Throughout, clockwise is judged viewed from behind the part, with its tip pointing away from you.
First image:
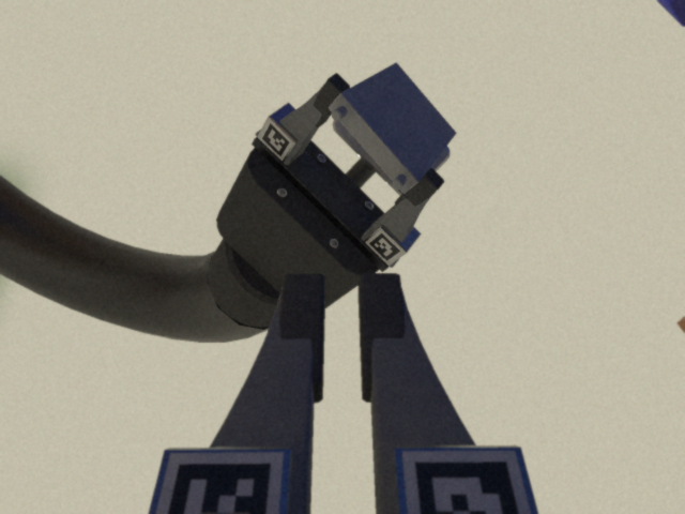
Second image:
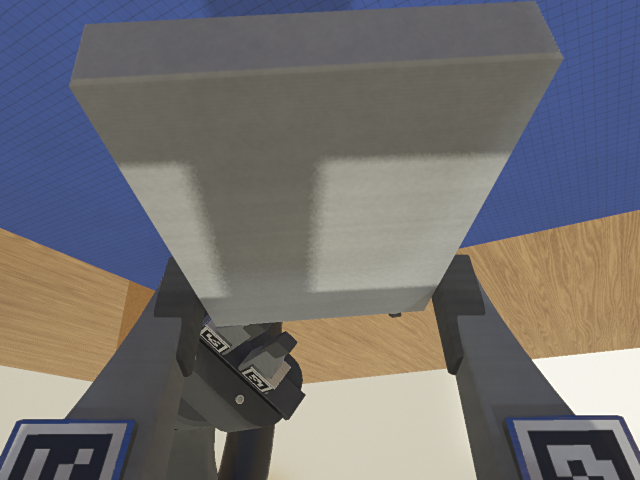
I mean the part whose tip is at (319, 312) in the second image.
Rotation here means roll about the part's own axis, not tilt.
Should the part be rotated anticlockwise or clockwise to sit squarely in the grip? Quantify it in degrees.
clockwise, 4°
